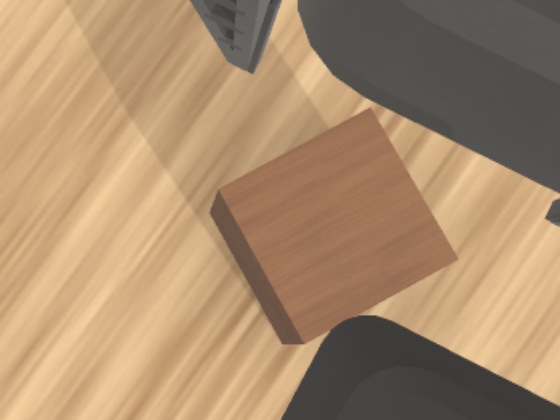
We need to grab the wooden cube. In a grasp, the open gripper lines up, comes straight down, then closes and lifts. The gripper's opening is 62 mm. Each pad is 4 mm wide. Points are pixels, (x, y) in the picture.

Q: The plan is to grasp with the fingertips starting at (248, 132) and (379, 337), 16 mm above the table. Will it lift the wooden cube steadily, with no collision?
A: Yes.
